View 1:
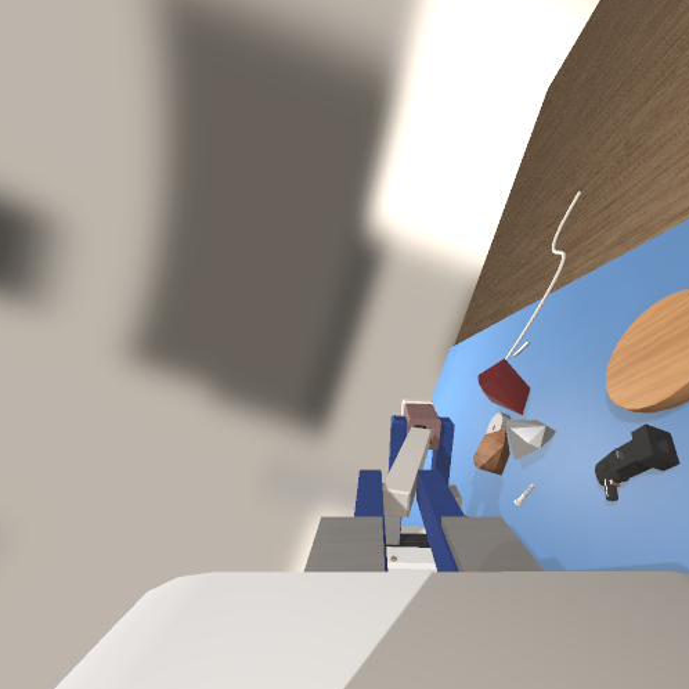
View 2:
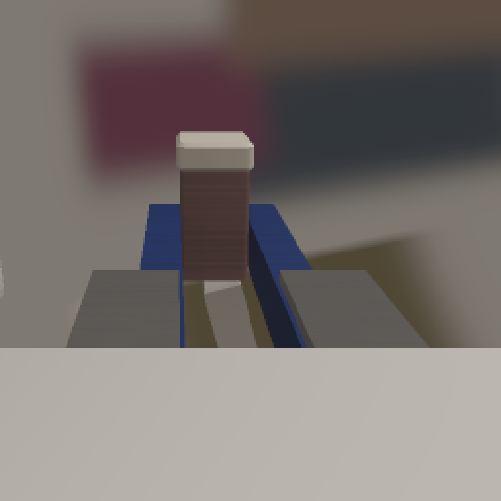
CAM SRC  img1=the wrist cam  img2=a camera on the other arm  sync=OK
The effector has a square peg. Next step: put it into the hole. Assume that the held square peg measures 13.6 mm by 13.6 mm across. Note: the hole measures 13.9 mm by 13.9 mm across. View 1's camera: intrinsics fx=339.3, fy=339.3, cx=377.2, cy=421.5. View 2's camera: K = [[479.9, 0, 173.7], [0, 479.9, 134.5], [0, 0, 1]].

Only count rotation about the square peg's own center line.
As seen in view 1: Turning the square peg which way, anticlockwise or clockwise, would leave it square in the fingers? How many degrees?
Anticlockwise, 2 deg
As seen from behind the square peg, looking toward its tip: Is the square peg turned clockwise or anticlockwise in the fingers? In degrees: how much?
Clockwise, 2 deg
